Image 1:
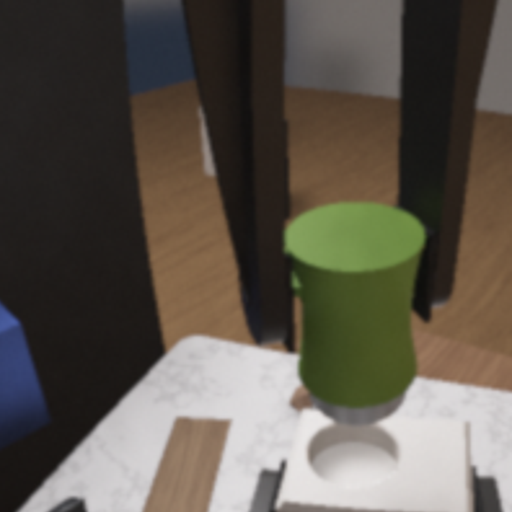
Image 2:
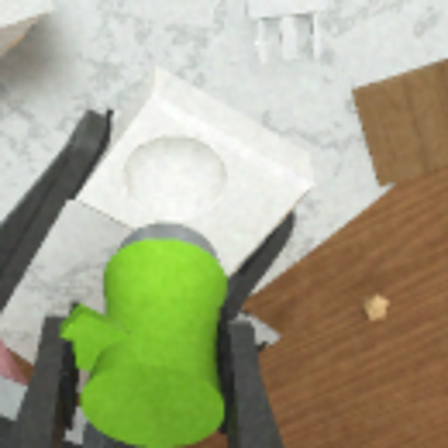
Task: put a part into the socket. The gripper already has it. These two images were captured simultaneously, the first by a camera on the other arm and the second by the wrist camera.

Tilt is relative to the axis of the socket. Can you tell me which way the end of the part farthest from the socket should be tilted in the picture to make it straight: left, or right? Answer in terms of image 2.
Right

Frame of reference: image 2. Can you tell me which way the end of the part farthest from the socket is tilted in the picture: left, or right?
Left

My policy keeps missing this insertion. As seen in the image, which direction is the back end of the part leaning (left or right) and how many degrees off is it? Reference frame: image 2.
Left, 2 degrees

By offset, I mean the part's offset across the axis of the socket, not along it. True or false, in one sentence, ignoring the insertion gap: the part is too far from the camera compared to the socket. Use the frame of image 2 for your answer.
True, it is too far from the camera.

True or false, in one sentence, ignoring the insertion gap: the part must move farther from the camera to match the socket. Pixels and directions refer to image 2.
False, it must not move farther from the camera.

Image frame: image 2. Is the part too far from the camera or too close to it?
Too far from the camera, by 4.4 mm.

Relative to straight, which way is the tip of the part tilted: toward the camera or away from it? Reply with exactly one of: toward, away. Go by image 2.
toward

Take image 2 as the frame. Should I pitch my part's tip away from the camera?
Yes.

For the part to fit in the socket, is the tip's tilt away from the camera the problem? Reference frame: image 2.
No
